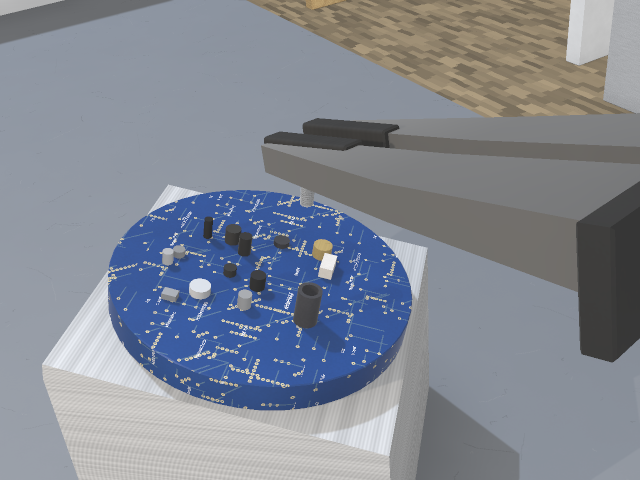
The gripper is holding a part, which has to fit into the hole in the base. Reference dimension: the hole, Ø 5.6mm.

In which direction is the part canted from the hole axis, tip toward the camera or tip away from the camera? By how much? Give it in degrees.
Away, 5°

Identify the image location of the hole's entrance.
[310, 290]

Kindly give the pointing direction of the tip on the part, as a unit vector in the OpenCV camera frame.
[-0.06, 0.75, 0.65]

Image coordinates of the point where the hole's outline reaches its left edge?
[301, 288]

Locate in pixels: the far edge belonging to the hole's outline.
[311, 284]

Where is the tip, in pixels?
[306, 203]

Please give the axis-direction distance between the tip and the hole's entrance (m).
0.040 m

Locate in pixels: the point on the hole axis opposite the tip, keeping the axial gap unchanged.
[329, 186]

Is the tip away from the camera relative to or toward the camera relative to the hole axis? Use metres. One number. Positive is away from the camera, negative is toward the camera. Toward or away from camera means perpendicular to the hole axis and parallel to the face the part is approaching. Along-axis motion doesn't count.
-0.011

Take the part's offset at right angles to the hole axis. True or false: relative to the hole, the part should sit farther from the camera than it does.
True

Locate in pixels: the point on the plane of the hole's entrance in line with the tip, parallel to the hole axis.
[289, 308]

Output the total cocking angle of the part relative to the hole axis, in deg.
7°
